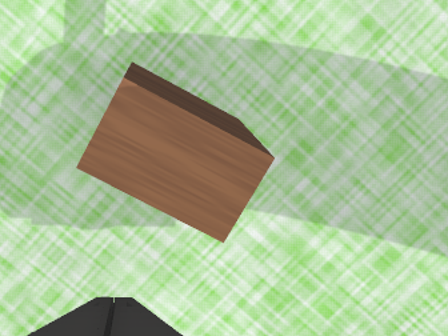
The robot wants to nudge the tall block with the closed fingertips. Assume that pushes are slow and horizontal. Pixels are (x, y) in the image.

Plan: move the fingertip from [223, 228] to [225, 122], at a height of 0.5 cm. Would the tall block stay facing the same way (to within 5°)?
No.
